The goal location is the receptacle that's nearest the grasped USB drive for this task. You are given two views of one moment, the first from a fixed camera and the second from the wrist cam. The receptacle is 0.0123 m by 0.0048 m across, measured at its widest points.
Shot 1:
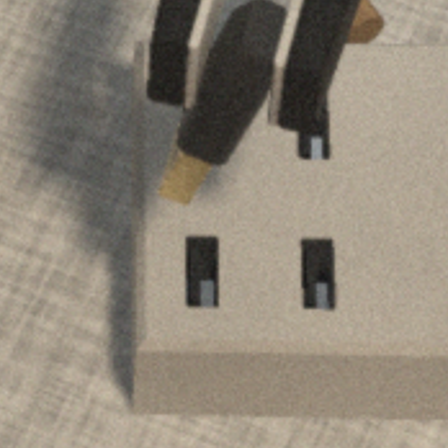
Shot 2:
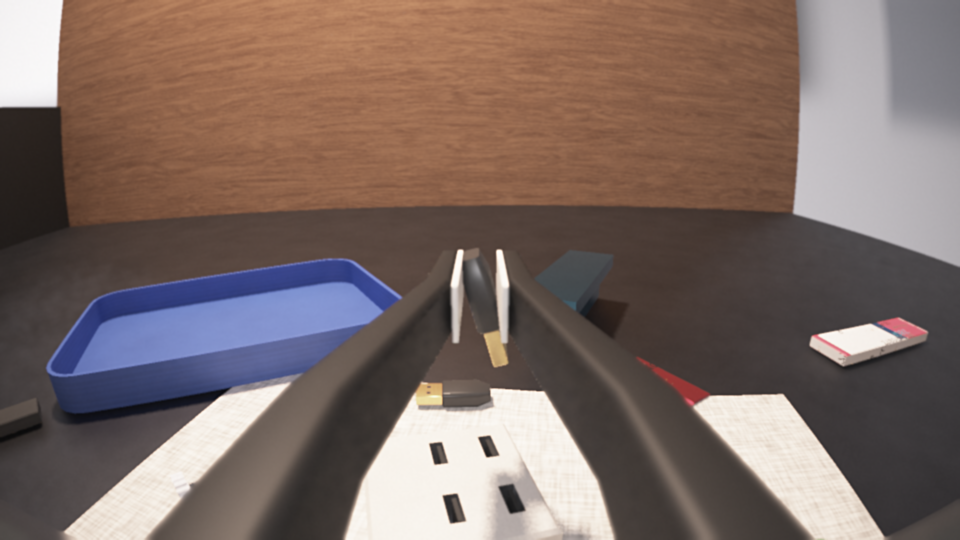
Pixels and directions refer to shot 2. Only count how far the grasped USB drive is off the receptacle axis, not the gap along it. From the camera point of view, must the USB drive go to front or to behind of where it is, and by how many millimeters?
To front, 5 mm
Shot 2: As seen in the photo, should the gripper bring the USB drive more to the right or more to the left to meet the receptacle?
It should bring it more to the left.
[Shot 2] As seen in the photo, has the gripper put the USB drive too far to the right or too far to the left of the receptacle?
It has put it too far to the right.
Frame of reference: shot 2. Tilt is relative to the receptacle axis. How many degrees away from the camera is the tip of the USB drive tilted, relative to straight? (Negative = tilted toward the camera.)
4.0°
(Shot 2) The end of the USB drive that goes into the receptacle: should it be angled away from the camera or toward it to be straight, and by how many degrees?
Toward the camera, 4.0°
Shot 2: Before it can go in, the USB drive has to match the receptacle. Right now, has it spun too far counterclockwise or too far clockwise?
clockwise
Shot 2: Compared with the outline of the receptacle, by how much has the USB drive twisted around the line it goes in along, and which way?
Clockwise, 13.8°.
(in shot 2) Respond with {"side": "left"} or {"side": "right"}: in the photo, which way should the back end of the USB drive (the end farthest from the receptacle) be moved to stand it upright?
{"side": "right"}
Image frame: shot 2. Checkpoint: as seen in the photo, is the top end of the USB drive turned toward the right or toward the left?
left
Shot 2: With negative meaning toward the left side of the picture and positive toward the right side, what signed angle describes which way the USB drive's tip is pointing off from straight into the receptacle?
+15.2°
